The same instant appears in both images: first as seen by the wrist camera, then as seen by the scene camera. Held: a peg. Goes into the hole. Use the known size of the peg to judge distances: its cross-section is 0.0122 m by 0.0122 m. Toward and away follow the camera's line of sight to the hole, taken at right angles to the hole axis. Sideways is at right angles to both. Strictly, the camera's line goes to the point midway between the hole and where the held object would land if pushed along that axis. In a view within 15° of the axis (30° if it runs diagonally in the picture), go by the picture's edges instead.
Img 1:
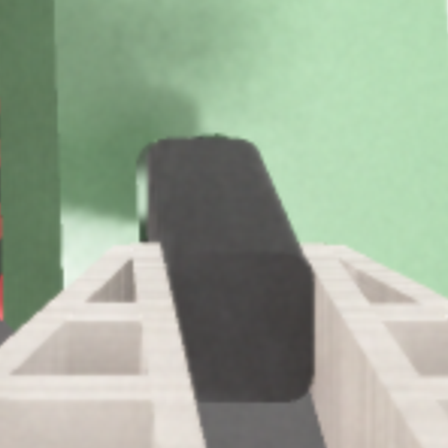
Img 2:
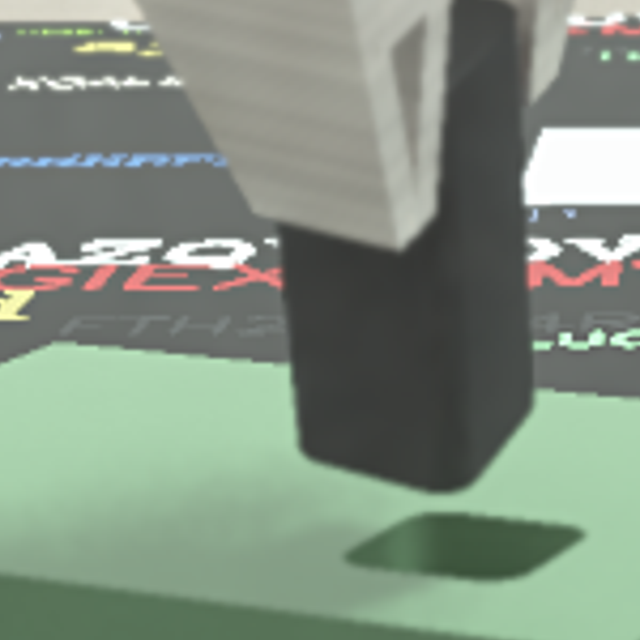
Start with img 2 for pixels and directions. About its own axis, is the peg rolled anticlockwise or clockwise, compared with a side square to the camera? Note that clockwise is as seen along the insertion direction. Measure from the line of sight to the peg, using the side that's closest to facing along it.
clockwise

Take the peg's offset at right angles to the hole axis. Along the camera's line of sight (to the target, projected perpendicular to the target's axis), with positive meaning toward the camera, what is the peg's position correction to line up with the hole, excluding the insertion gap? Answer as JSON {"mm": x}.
{"mm": -1.1}

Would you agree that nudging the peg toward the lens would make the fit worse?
Yes

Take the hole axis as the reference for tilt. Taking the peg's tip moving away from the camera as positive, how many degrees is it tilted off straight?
21.9°
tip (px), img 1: [204, 195]
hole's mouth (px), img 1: [190, 196]
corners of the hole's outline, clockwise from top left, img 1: [135, 142], [237, 131], [244, 249], [140, 264]
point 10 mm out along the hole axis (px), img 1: [231, 216]
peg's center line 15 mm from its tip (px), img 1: [221, 258]
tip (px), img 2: [417, 422]
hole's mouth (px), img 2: [465, 545]
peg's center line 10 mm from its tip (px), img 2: [407, 290]
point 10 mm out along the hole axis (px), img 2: [460, 392]
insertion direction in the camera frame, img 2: [0.01, 0.96, 0.28]
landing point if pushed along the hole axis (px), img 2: [421, 552]
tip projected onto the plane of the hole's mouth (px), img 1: [171, 180]

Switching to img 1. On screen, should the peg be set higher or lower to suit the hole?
lower
